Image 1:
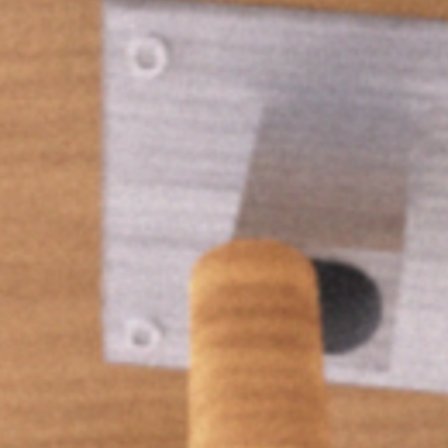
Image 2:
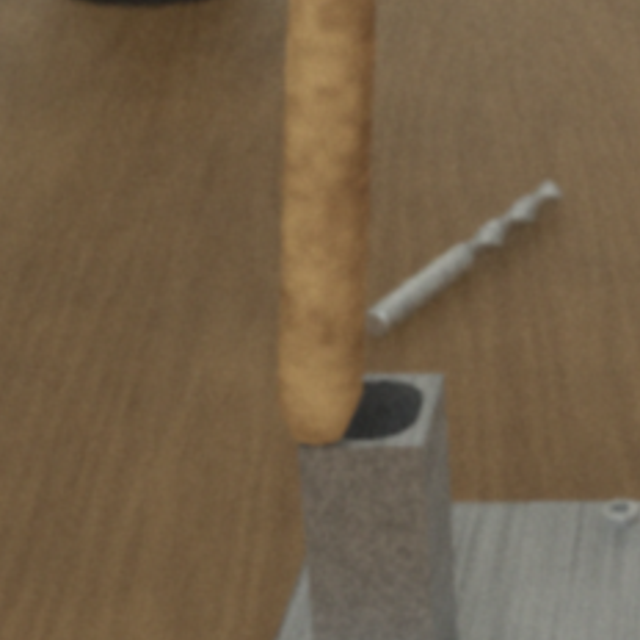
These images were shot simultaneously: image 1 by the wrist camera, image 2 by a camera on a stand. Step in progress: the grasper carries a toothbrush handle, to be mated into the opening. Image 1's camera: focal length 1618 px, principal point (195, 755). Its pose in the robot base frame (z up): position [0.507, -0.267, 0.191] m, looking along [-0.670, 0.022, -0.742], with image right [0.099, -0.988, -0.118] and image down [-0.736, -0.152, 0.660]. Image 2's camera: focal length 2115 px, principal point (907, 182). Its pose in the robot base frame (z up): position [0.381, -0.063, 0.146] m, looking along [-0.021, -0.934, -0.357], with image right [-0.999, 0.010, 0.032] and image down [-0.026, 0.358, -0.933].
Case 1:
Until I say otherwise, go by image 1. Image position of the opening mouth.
(311, 306)

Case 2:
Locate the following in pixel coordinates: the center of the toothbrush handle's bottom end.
(251, 261)

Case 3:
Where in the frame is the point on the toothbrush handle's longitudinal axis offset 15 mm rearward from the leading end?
(255, 344)

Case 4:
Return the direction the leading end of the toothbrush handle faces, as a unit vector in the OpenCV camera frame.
[0.00, -0.72, 0.69]

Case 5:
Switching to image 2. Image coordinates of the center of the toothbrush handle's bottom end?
(319, 431)

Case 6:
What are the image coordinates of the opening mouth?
(373, 409)

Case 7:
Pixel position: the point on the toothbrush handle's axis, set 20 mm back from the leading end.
(325, 247)

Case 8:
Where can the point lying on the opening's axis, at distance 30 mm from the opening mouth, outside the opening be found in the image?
(356, 146)

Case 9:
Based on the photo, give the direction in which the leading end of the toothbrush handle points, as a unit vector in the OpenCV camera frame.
[-0.09, 0.97, 0.24]

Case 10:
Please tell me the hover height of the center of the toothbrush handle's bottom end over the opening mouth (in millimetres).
0.6

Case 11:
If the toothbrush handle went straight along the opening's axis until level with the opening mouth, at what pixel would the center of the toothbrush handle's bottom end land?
(320, 437)

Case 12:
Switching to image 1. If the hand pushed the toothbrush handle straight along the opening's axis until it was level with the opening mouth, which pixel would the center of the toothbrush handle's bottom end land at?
(252, 258)

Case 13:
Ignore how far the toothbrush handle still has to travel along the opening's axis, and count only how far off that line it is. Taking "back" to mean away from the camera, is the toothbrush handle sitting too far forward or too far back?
too far forward

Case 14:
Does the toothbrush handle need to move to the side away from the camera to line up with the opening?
Yes

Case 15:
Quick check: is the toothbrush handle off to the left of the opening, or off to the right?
It's off to the left.

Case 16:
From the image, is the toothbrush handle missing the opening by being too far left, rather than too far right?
Yes

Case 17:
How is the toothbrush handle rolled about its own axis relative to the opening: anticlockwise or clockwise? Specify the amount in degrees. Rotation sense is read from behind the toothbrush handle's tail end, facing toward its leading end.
2° anticlockwise

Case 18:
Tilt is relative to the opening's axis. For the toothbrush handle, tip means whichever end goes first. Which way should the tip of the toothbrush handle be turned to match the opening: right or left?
Right

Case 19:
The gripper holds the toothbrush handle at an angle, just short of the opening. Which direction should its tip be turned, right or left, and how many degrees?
Right, 7 degrees

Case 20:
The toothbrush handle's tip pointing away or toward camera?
toward

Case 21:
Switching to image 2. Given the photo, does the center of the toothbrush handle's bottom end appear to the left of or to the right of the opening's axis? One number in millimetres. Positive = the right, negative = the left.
-5.7

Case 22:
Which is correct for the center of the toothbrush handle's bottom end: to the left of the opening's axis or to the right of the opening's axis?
left
